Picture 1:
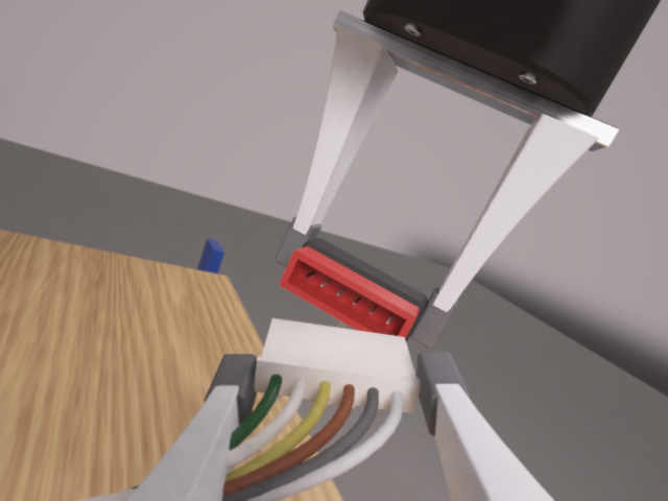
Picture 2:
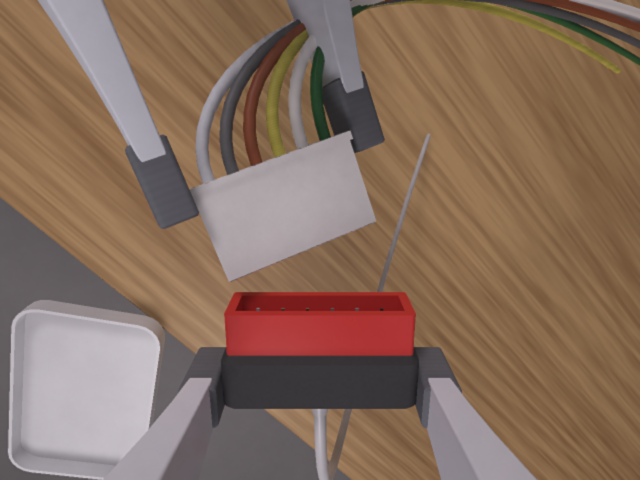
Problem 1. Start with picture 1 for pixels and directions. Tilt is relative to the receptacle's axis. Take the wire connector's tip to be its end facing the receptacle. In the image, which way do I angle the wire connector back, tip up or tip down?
Tip down
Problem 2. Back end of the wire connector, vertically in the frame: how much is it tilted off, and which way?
10°, down
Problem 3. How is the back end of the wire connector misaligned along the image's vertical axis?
Tilted down
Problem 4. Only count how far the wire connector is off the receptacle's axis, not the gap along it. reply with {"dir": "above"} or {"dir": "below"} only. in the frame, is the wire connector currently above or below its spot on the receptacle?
{"dir": "below"}
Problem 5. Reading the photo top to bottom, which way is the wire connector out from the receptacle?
Toward the bottom
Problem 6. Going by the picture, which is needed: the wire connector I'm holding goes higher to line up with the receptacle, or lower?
higher
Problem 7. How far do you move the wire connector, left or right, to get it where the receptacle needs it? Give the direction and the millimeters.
0.6 mm left
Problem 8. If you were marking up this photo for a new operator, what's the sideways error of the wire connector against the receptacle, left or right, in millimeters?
Right, 0.6 mm
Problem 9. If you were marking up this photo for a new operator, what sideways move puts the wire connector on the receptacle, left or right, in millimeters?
Left, 0.6 mm
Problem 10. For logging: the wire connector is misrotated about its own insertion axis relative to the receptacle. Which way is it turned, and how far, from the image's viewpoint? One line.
counterclockwise 15 degrees
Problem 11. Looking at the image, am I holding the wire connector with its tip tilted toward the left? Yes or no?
Yes
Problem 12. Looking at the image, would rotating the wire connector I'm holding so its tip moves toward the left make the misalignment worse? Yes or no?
Yes
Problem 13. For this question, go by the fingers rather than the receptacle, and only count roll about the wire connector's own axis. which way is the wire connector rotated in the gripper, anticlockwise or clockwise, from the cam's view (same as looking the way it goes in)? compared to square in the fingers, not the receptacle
clockwise
